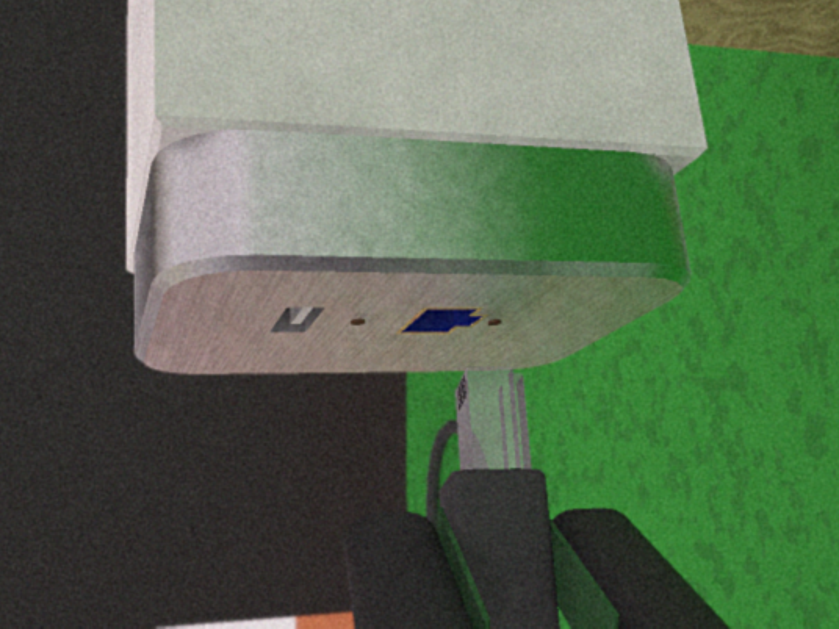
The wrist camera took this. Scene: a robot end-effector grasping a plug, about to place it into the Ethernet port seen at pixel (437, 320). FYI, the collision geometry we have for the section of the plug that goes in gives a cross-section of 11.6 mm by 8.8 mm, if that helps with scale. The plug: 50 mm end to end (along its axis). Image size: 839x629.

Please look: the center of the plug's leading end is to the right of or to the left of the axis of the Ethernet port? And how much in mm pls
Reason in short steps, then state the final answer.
Tip at [482, 377], Ethernet port at [437, 320]
Gap along the axis ≈ 6.7 mm
Pushed straight in, it lands at [478, 333]
Its miss has a component of 38.8 px to the right
Scale that way ≈ 6.85 px/mm
Offset = 38.8 / 6.85 = 5.7 mm
Answer: 5.7 mm right
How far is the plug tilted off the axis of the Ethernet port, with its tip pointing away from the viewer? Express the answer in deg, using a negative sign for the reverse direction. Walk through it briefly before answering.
If it were straight, the plug would be seen about 79° from end-on
It's seen about 73° from end-on
Its back end leans 79 - 73 = 6° toward the viewer, so its tip points away from the viewer
Answer: +6
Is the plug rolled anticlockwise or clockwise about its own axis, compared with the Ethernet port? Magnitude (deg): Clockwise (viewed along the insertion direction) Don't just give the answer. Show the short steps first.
Across its tip, its midline runs from [453, 378] to [512, 377]
Matched to the Ethernet port, that would run from [455, 376] to [510, 379]
So it's rolled about 12° anticlockwise
Answer: 12° anticlockwise
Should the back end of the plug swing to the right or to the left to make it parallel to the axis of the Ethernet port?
right
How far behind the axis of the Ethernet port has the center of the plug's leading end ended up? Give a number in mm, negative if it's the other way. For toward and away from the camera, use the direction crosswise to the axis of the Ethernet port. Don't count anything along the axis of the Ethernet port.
+9.9
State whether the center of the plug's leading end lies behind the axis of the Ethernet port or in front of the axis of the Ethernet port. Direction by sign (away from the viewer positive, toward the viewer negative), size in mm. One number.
+9.9
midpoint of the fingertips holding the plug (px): [488, 537]
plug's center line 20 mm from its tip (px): [492, 514]
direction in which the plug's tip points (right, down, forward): [-0.03, -0.91, 0.41]
